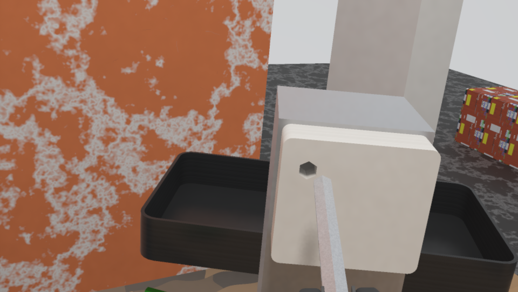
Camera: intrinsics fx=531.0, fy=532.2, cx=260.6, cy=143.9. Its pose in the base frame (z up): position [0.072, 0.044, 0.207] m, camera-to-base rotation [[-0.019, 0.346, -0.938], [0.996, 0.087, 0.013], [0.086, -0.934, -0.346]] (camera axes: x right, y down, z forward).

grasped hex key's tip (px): [322, 183]
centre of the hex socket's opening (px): [307, 170]
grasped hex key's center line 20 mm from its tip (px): [326, 218]
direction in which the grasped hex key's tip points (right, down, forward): [0.05, -0.38, 0.92]
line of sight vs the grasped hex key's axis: 27°
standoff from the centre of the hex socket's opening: 8.8 mm
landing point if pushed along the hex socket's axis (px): [319, 171]
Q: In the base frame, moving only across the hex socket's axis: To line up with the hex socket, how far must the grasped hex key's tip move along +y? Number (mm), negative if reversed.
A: -3.6
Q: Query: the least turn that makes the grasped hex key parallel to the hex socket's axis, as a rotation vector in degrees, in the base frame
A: [0, -2, 2]
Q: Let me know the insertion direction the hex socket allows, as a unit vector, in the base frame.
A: [-1.00, 0.00, 0.00]
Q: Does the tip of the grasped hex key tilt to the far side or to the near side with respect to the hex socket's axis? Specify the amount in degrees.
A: 1° to the near side
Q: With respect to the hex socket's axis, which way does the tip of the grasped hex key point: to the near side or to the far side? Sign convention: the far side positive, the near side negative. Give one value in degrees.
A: -1
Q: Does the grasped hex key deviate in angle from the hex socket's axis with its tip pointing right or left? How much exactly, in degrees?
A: 2° right
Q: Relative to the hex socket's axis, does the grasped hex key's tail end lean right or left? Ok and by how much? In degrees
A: 2° left
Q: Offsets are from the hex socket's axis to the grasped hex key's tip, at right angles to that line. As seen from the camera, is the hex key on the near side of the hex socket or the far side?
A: far
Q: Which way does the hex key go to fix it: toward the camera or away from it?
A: Toward the camera, 1.1 mm.
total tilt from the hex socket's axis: 3°
